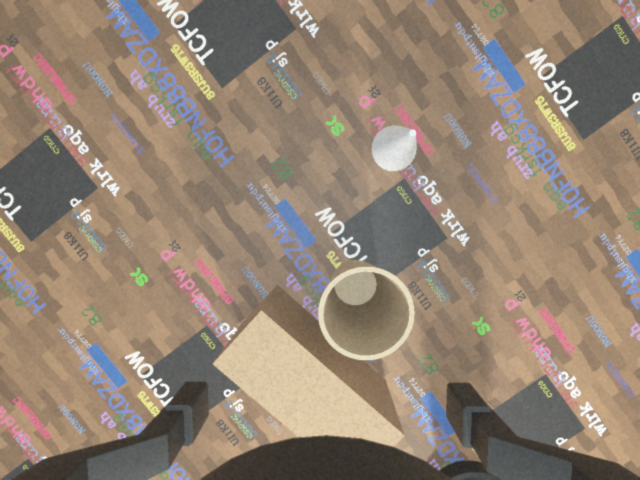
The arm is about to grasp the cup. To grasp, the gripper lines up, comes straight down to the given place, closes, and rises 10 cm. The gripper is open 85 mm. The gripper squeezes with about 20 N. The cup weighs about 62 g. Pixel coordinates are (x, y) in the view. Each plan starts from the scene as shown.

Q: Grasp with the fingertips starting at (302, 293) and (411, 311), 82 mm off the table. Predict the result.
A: It's held firmly, and lifts cleanly.

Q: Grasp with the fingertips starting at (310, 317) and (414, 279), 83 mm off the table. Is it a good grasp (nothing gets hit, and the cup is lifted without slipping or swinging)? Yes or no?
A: Yes

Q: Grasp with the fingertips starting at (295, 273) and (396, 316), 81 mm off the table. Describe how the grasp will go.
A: A finger hits the cup on the way in.

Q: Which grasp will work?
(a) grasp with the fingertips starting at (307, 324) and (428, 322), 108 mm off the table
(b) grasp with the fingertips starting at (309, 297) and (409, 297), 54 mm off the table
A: (b)

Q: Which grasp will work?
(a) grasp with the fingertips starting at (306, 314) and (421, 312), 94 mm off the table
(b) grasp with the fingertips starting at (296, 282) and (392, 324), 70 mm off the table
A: (a)

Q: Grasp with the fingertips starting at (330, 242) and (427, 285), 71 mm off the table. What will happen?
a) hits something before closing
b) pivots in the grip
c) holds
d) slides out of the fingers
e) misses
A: d

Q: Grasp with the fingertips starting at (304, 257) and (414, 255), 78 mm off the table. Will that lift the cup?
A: No

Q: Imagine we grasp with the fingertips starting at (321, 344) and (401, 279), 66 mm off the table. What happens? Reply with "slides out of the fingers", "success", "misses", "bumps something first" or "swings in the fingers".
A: bumps something first

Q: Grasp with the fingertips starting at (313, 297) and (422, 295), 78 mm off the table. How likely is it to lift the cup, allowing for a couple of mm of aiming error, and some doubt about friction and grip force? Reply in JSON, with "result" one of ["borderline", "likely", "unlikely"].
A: {"result": "likely"}
